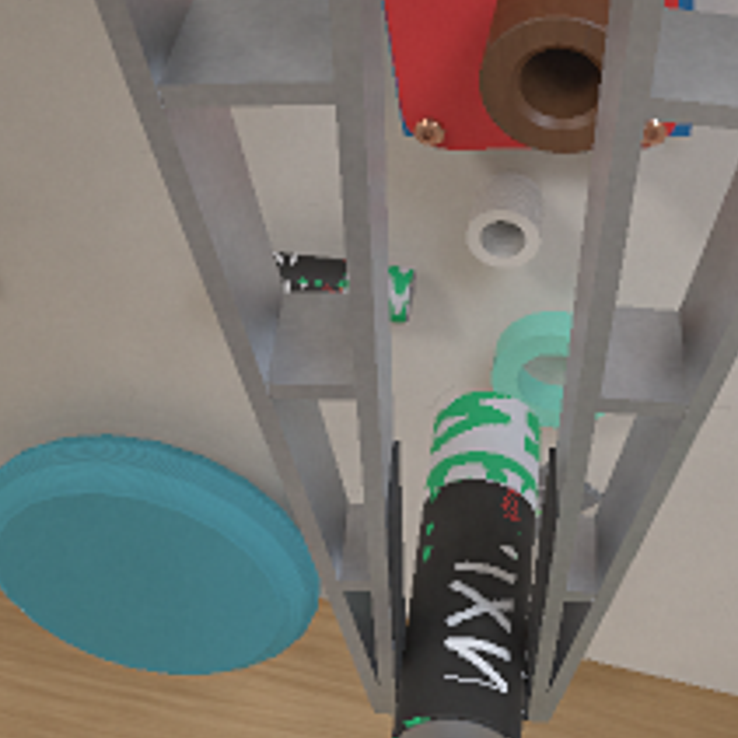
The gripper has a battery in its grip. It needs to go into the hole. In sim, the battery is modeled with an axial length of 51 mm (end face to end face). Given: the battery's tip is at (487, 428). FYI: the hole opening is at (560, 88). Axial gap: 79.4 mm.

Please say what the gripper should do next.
Tilt the battery's rear end 2° left, pivoting on its leading end. Shift the battery 3.6 mm right and 8.8 mm to the near side. Then slide it straight in.
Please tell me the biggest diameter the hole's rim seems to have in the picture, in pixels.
85
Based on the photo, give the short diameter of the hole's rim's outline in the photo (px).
70
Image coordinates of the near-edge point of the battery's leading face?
(492, 389)
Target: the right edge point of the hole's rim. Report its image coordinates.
(602, 94)
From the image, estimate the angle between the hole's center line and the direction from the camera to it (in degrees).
29
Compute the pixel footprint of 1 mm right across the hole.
5.7
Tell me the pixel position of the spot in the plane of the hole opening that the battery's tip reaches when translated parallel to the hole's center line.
(534, 125)
